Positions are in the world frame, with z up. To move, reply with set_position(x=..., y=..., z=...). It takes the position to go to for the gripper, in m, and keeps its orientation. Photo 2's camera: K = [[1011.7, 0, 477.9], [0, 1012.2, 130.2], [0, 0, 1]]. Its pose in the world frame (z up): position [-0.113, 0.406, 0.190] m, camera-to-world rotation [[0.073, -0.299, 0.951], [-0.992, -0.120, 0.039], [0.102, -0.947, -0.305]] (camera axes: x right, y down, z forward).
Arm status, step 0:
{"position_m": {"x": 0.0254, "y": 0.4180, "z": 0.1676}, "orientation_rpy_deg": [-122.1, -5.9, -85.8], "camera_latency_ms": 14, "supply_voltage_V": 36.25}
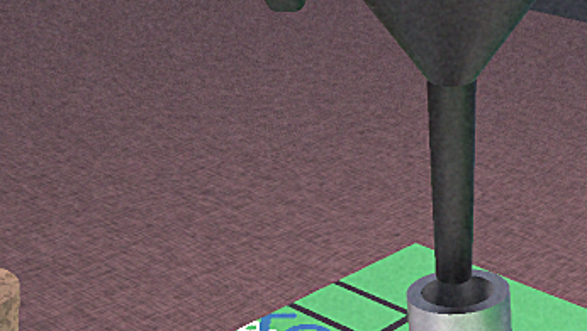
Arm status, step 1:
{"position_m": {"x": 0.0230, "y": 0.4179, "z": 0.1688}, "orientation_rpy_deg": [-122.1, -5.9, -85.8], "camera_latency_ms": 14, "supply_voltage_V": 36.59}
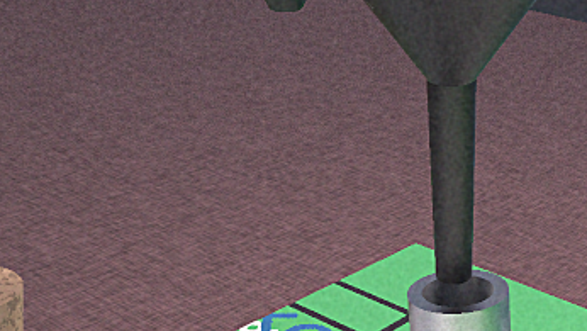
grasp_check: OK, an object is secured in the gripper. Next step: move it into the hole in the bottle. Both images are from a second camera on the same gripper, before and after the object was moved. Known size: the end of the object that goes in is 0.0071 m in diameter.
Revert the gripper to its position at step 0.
set_position(x=0.0254, y=0.4180, z=0.1676)
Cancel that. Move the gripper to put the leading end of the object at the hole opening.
set_position(x=0.0209, y=0.4169, z=0.1672)
